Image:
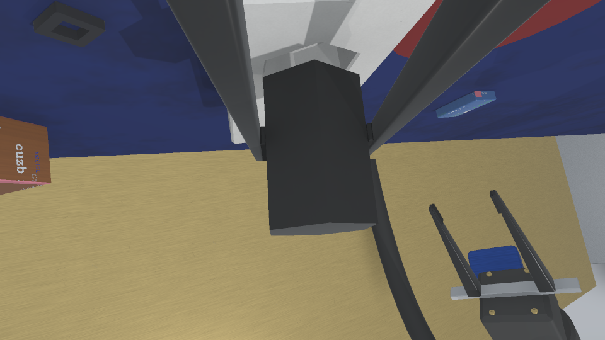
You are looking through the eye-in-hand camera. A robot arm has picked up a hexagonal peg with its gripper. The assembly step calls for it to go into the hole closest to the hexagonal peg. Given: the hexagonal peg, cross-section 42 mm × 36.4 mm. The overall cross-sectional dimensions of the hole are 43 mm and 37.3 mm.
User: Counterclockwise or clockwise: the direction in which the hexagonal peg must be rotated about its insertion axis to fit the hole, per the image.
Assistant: clockwise

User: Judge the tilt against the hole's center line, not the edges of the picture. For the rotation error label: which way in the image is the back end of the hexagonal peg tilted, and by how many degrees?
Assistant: Left, 5.1°

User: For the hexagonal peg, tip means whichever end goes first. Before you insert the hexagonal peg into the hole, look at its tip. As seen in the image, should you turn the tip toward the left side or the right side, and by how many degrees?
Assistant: The left side, 5.1 degrees

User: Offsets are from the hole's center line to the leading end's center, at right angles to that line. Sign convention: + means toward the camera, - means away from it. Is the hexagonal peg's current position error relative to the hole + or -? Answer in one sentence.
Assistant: The error is +.

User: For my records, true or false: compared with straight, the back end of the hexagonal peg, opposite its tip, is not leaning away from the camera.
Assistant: True

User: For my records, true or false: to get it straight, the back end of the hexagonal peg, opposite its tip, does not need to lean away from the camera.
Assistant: False

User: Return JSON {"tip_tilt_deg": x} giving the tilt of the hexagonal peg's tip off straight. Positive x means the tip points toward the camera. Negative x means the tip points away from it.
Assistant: {"tip_tilt_deg": -8.6}

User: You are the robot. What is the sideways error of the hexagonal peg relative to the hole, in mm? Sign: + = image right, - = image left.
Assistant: -1.1 mm

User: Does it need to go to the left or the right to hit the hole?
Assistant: right
